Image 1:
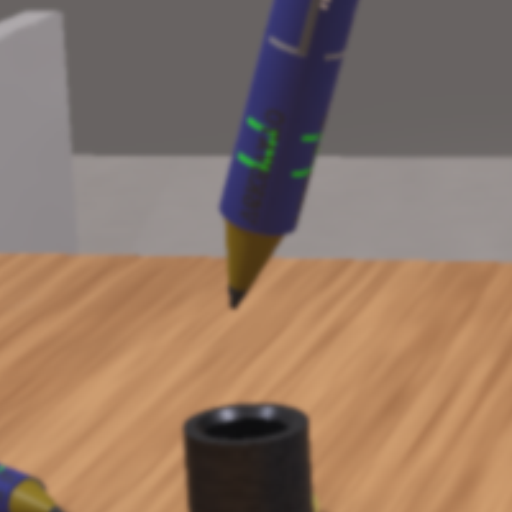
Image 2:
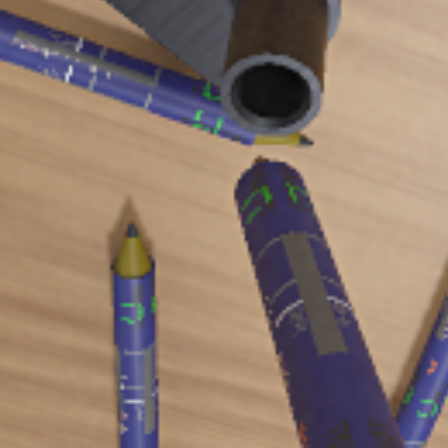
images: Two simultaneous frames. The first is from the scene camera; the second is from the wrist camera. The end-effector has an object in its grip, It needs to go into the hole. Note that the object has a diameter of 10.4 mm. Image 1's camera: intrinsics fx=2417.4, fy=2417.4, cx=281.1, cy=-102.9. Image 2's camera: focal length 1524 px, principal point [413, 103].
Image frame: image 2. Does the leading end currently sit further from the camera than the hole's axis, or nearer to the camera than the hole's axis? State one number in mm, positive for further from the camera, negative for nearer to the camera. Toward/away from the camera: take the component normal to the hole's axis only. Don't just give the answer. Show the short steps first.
Image 2: leading end at [259, 158], hole at [271, 96]
Image 1: leading end at [233, 307], hole at [245, 422]
Let g be the gap along the axis, d the offset away from image 2's camera, and s the offset to the right in image 2
s ≈ -0.7 mm
In image 2 it looks 9.7 mm out along the axis: 0.6 g + 0.8 d = 9.7
In image 1 it looks 14.7 mm out along the axis: 0.95 g + 0.01 d - 0.31 s = 14.7
Solving: g = 15.2 mm, d = 0.7 mm
=> 0.7
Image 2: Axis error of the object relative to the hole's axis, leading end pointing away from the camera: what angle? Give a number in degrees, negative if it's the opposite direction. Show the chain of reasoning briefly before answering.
Leading end at [259, 158]
50 mm back along its center line: [309, 313]
If it were straight, that would be at [226, 407]
The difference has a component of 84.1 px nearer to the camera
At about 5.59 px/mm, that's 84.1 / 5.59 = 15.0 mm
Its back end leans asin(15.0 / 50) = 17° that way, so its leading end points further from the camera
=> 17
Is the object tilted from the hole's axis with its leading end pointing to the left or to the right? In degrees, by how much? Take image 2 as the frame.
10° left
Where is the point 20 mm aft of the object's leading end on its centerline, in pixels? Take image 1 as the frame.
[270, 168]
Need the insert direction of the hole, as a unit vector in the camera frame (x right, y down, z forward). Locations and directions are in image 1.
[0.06, 0.99, 0.11]
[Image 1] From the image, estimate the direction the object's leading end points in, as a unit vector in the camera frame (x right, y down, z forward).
[-0.24, 0.93, 0.27]
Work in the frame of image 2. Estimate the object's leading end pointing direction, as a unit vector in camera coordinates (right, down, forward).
[-0.22, -0.35, 0.91]
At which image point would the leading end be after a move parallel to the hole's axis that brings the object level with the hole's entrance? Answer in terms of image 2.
[266, 99]
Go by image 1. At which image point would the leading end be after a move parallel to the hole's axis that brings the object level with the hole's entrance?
[240, 421]
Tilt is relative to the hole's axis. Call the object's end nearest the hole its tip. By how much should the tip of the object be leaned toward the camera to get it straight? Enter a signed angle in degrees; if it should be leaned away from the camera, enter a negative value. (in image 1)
11°
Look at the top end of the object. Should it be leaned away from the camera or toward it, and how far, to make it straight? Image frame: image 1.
Away from the camera, 11 degrees
